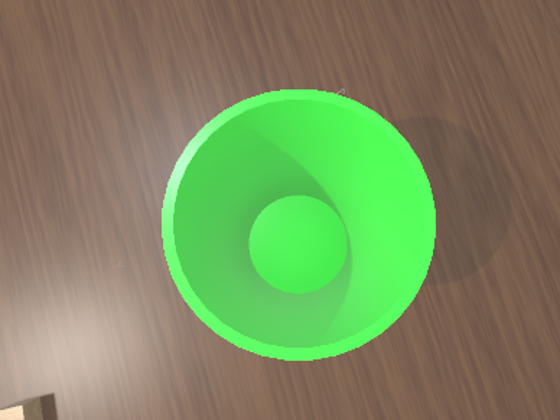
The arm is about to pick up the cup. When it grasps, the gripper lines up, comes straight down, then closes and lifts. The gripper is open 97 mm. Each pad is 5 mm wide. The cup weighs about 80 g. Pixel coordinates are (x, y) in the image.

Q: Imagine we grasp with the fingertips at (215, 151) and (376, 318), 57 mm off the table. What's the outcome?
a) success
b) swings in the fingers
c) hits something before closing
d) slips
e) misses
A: a
